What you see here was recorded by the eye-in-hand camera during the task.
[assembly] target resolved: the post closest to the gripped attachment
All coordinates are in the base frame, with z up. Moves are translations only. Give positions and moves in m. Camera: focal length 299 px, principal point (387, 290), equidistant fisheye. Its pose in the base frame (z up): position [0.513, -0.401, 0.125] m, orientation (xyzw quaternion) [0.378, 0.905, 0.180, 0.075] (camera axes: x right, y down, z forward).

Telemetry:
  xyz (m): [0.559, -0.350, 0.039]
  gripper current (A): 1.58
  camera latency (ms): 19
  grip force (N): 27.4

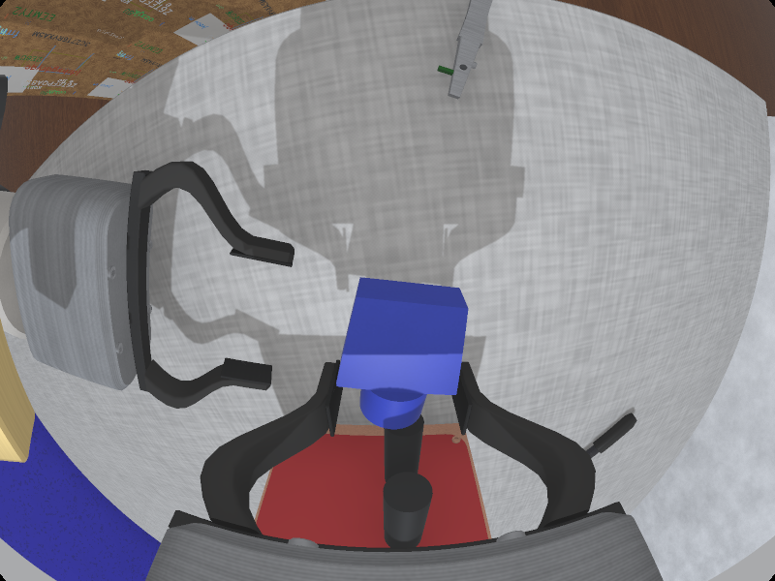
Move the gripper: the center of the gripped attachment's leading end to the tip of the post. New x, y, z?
[0.562, -0.339, 0.039]
